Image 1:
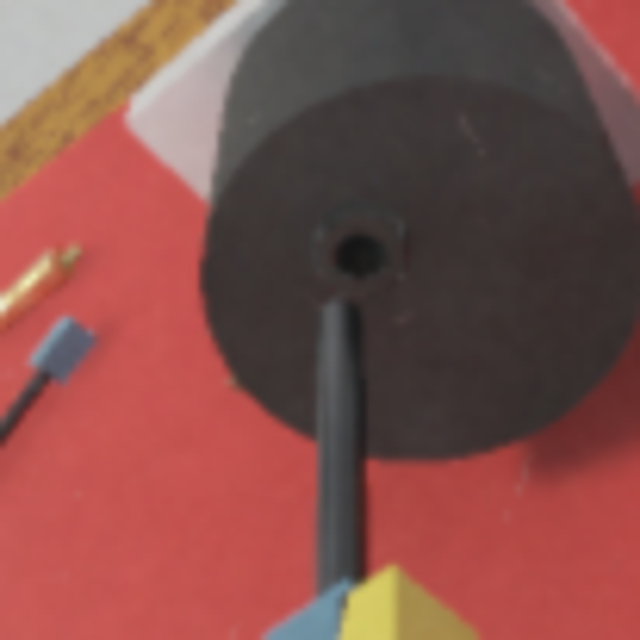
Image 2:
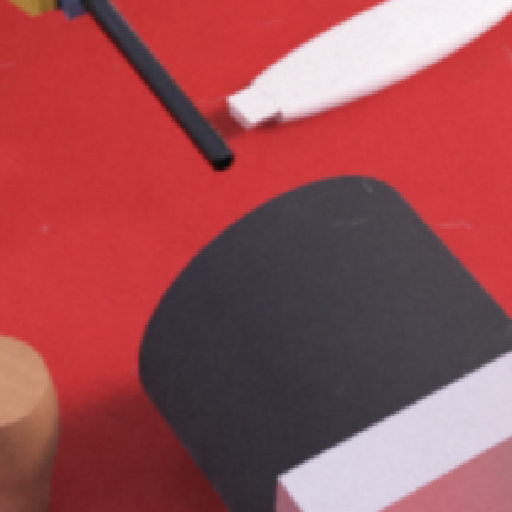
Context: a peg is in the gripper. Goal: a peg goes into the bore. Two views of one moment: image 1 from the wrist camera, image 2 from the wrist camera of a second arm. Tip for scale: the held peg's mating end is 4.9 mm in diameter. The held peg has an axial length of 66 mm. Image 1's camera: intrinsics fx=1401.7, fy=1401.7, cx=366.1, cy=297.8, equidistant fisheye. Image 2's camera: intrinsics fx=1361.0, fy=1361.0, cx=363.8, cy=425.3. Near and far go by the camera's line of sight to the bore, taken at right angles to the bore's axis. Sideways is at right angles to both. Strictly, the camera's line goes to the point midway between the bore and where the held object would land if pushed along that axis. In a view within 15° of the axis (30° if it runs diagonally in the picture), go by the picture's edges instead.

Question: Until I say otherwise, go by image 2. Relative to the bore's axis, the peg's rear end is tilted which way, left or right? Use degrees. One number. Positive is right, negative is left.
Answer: 0
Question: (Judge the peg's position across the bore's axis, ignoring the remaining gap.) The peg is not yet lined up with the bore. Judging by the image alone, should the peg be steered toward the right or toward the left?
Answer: Toward the left
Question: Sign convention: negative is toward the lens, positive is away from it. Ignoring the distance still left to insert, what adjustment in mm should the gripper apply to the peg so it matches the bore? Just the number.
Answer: 3.6
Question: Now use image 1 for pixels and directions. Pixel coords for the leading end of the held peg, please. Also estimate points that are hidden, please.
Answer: (341, 316)
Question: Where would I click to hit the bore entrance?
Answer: (360, 257)
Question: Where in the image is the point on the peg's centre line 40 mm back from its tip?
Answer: (342, 555)
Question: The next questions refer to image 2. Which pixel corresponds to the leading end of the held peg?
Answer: (225, 163)
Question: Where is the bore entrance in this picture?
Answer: (280, 246)
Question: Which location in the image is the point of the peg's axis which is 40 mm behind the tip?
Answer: (114, 27)
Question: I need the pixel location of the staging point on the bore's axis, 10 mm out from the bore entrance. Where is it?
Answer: (249, 208)
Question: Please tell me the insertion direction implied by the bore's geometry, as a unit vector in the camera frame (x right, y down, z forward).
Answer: [0.57, 0.72, -0.40]
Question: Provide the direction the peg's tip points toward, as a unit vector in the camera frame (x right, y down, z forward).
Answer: [0.57, 0.73, -0.39]
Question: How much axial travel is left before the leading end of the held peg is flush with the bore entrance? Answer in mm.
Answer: 18.3 mm
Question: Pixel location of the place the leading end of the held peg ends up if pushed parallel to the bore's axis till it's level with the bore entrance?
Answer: (281, 230)
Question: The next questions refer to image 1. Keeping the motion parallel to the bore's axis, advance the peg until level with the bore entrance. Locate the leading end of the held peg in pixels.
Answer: (338, 237)
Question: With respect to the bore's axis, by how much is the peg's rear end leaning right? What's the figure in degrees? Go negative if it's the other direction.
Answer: -1
